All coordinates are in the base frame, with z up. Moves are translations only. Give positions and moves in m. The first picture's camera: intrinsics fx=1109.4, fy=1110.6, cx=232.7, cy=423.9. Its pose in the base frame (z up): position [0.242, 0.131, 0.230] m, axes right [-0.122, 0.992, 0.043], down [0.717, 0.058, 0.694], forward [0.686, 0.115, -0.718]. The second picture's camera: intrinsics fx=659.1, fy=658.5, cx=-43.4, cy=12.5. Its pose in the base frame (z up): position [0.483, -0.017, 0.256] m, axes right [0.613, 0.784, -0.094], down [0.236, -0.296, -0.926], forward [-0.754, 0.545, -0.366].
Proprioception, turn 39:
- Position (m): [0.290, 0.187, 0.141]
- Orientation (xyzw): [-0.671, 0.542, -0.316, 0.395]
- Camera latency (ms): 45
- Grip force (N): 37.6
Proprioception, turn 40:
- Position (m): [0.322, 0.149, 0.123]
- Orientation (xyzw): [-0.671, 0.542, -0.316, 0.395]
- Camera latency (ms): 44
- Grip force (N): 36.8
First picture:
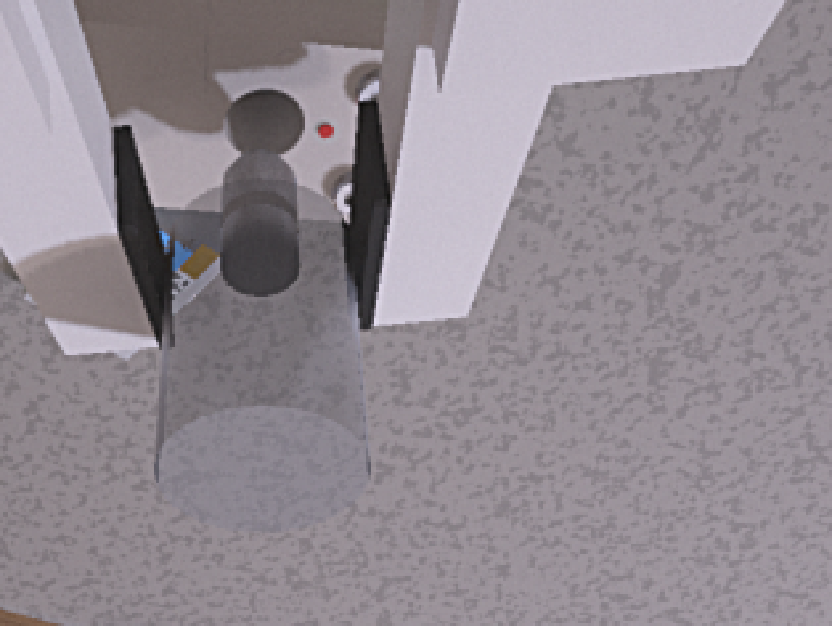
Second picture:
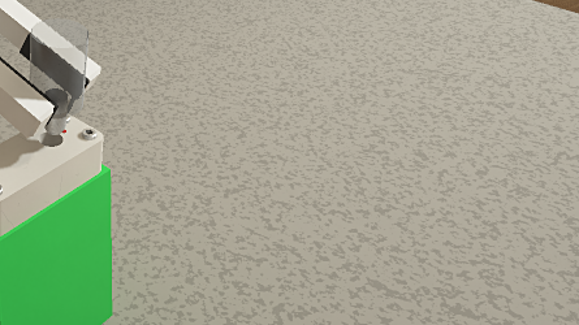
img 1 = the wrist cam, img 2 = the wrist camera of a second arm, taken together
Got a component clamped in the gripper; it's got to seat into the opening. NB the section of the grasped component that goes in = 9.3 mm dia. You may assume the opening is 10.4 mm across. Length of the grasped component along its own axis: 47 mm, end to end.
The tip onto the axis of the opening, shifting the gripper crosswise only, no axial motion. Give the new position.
[0.320, 0.150, 0.123]
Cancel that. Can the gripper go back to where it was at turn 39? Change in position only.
[-0.032, 0.038, 0.018]
